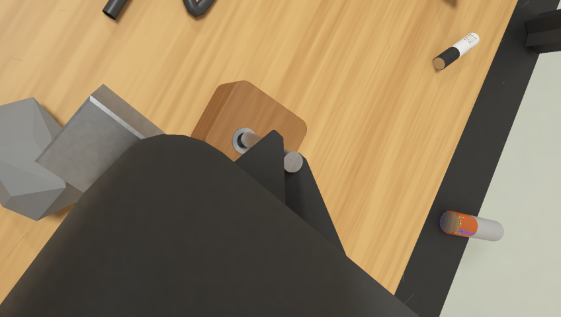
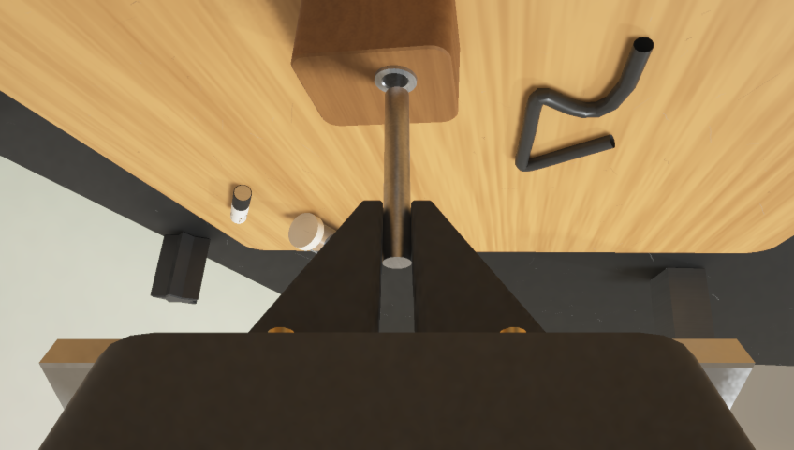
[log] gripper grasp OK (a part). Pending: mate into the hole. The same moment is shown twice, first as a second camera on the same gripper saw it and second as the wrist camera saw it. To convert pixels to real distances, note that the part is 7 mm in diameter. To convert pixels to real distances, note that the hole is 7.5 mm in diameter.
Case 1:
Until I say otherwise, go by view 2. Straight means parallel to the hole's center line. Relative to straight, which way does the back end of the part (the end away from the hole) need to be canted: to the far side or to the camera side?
Far side
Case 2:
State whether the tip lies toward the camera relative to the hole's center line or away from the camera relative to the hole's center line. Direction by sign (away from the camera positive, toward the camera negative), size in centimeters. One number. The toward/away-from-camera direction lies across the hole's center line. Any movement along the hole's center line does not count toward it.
0.1
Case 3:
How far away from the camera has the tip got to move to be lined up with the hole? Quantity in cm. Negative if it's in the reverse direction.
-0.1
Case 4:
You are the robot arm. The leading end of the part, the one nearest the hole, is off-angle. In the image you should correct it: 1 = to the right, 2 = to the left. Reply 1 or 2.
1
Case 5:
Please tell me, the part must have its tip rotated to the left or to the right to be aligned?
To the right.
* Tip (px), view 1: (248, 139)
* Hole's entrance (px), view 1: (244, 140)
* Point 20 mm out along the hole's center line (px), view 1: (264, 144)
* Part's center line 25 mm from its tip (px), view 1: (265, 148)
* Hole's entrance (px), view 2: (395, 82)
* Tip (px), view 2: (396, 95)
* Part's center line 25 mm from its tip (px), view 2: (396, 166)
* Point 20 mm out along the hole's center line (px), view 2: (390, 142)
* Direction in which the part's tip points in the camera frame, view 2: [0.00, -0.88, 0.47]
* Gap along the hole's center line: 0.4 cm
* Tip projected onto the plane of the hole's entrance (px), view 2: (397, 83)
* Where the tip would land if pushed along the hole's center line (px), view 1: (244, 138)
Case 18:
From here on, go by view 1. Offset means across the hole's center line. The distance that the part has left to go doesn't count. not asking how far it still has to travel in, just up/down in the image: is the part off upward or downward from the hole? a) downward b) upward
b
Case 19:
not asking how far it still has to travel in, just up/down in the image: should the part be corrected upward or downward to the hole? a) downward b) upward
a
